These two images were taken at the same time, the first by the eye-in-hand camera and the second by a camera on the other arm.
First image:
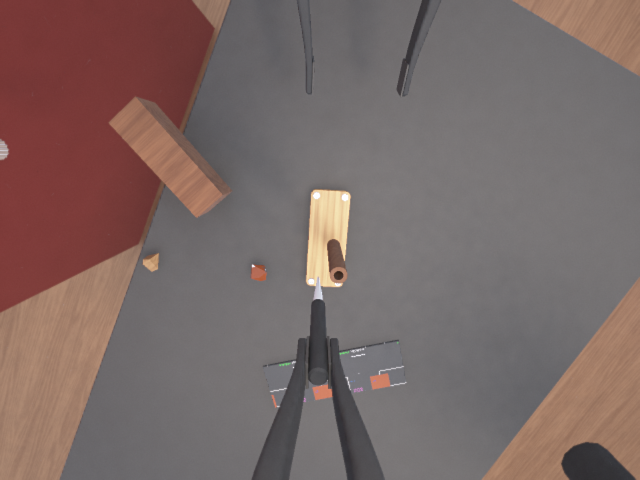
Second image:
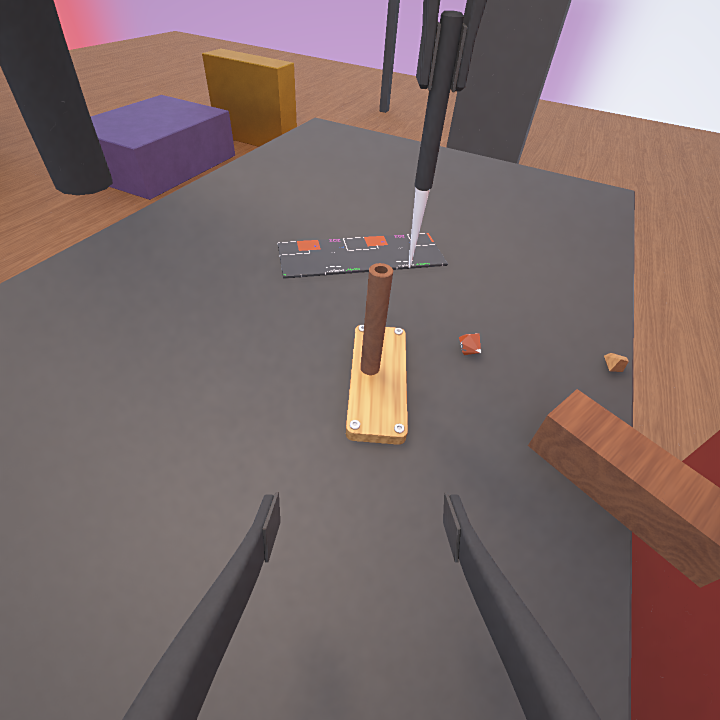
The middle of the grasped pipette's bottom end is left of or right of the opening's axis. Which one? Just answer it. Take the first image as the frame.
Left
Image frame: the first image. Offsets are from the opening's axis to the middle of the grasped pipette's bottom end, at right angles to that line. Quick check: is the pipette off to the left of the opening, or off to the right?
It's off to the left.
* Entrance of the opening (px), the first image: [338, 275]
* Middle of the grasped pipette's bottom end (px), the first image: [318, 277]
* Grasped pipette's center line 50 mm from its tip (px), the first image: [318, 307]
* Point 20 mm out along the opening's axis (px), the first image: [340, 285]
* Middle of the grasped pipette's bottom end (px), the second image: [409, 267]
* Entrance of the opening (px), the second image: [381, 269]
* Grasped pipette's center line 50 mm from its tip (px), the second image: [424, 179]
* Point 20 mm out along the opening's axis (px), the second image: [384, 238]
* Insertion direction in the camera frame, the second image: [-0.06, 0.69, 0.72]
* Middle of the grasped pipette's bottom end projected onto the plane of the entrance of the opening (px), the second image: [408, 270]
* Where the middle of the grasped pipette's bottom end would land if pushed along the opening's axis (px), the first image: [318, 275]
